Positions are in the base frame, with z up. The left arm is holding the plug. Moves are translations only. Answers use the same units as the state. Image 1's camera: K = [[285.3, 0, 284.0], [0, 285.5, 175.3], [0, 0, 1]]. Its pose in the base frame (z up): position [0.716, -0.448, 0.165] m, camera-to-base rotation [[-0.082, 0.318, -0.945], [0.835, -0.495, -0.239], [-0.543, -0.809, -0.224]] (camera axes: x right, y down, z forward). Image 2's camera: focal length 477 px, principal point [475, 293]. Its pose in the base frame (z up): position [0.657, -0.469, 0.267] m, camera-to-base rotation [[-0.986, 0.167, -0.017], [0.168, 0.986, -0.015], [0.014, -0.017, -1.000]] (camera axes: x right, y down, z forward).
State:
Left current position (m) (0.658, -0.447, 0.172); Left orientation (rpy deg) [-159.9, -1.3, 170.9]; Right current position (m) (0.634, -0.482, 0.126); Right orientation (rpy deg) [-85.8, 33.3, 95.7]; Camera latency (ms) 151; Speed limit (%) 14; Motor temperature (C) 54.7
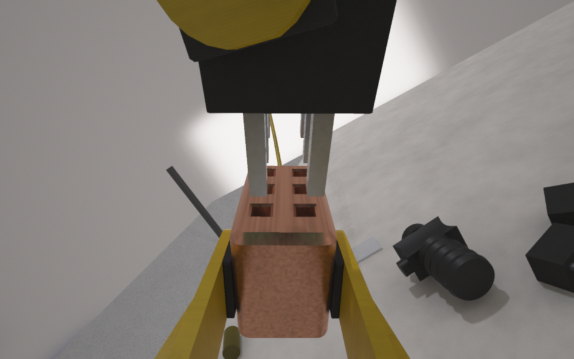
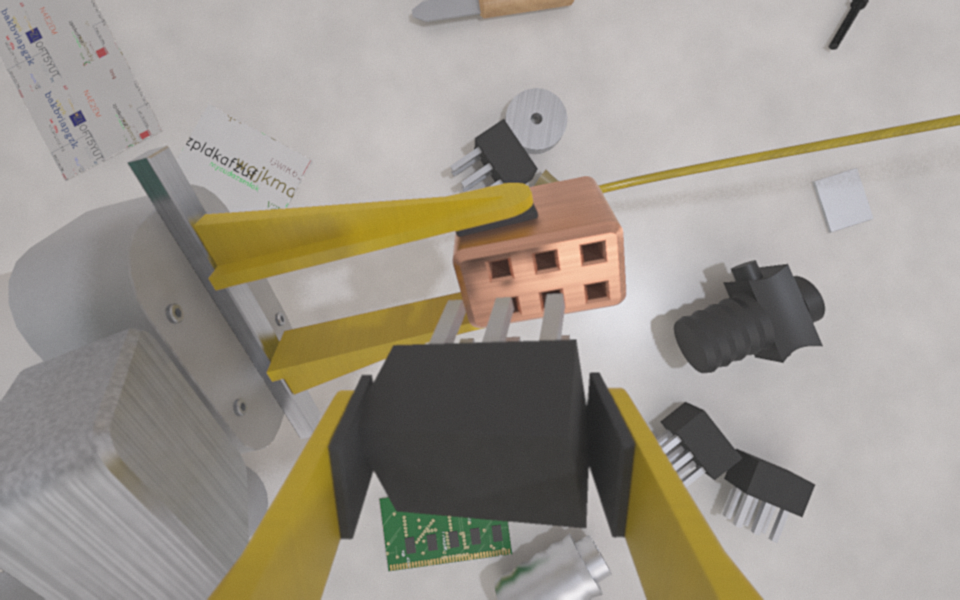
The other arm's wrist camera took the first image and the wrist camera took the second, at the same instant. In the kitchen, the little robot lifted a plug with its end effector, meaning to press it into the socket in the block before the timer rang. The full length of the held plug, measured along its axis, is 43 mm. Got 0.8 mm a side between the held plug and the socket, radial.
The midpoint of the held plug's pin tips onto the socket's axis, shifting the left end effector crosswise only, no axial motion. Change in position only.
(-0.011, -0.001, 0.002)

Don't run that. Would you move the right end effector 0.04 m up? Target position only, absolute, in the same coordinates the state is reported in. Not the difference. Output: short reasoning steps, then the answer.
Now at (0.634, -0.482, 0.126)
Move by (0.000, 0.000, 0.040)
x: 0.634 + 0.000 = 0.634
y: -0.482 + 0.000 = -0.482
z: 0.126 + 0.040 = 0.166
Answer: (0.634, -0.482, 0.166)

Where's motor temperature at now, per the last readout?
54.7 C
